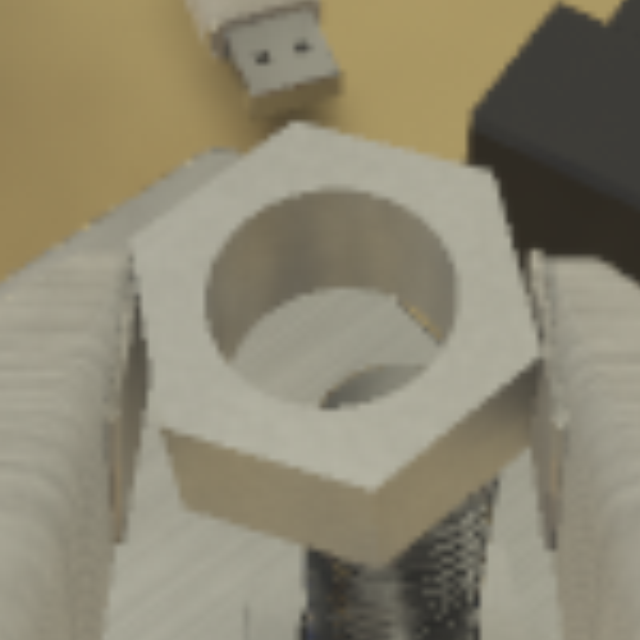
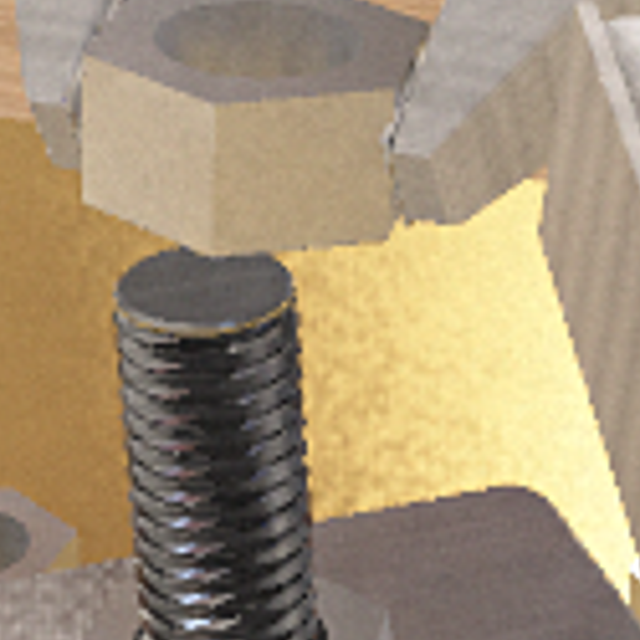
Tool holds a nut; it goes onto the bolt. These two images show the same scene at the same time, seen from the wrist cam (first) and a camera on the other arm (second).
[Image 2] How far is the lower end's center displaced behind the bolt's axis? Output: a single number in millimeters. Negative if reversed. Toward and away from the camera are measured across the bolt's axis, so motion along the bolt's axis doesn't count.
-1.0
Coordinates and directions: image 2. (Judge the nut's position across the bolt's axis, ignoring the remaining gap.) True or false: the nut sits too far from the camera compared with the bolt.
False
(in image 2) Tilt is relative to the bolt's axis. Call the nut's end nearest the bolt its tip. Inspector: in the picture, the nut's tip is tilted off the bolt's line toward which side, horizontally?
Left
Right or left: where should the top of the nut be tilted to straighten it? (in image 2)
left
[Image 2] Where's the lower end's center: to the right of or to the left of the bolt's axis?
right
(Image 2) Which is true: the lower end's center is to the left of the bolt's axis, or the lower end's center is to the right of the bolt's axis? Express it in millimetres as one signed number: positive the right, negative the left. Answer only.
+3.6
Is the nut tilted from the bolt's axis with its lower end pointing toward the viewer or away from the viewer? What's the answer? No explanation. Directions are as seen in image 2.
toward
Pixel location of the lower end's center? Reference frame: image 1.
(341, 388)
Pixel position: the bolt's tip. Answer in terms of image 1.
(403, 443)
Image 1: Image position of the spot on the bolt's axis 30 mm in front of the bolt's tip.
(427, 108)
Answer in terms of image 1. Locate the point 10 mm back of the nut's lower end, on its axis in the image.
(331, 297)
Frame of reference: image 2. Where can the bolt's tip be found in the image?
(203, 283)
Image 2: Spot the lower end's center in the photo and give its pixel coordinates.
(253, 188)
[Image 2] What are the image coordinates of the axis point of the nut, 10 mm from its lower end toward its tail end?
(258, 41)
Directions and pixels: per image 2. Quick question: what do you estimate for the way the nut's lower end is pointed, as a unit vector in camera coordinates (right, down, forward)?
[0.03, 0.92, 0.39]
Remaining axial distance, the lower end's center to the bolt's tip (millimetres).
7.0 mm
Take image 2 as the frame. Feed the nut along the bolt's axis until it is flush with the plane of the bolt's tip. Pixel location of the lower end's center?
(260, 286)
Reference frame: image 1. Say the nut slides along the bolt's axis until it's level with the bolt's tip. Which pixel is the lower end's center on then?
(340, 452)
